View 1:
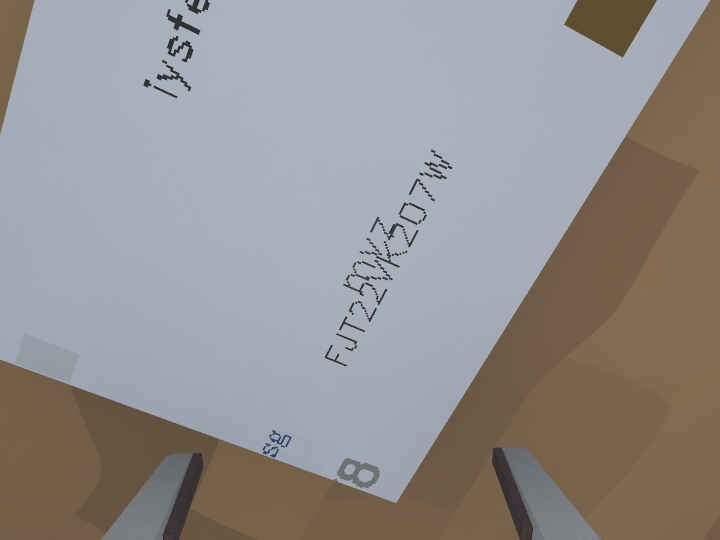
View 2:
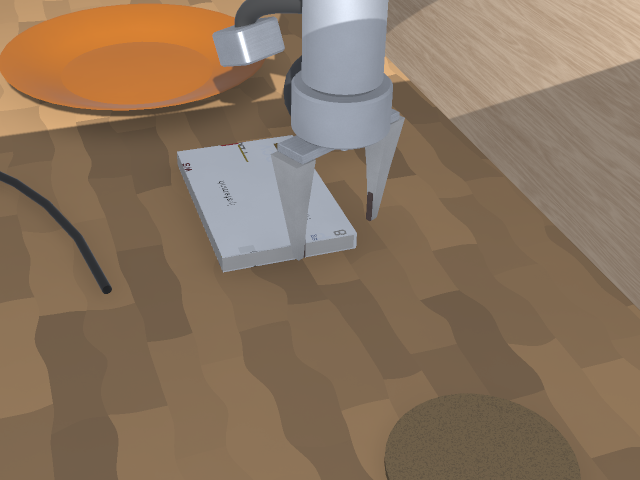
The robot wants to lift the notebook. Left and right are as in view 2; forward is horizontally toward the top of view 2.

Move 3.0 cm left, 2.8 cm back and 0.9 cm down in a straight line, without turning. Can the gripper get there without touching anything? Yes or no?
No
